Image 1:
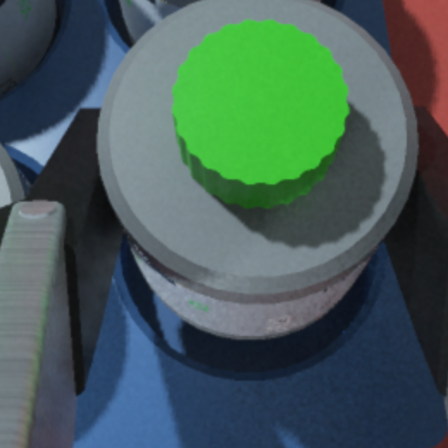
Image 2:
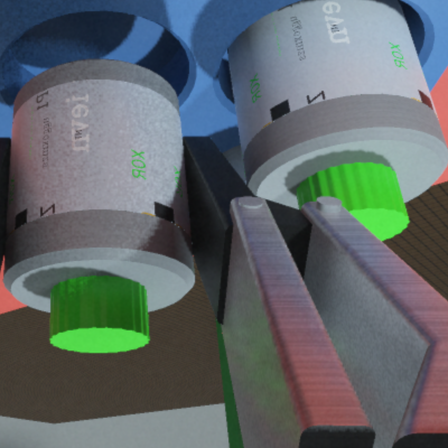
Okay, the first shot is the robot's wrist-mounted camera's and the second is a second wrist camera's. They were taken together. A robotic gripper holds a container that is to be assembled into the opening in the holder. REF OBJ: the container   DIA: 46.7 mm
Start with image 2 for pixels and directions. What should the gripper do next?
It's lined up and straight, so slide it straight in.
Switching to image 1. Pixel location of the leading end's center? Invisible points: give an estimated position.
[249, 223]
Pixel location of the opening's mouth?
[248, 239]
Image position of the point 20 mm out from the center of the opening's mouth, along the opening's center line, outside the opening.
[250, 215]
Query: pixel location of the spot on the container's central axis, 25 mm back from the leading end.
[252, 188]
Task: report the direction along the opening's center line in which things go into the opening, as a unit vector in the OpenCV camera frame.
[0.02, 0.28, 0.96]
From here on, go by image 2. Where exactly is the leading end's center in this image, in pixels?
[95, 107]
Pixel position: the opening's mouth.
[95, 82]
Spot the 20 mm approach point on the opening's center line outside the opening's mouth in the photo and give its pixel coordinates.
[96, 141]
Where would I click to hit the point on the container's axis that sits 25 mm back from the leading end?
[96, 184]
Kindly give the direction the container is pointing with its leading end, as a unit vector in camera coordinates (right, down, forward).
[0.01, -0.88, 0.47]
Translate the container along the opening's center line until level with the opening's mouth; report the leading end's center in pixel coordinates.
[95, 86]
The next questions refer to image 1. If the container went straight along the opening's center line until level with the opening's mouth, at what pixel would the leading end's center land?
[248, 232]
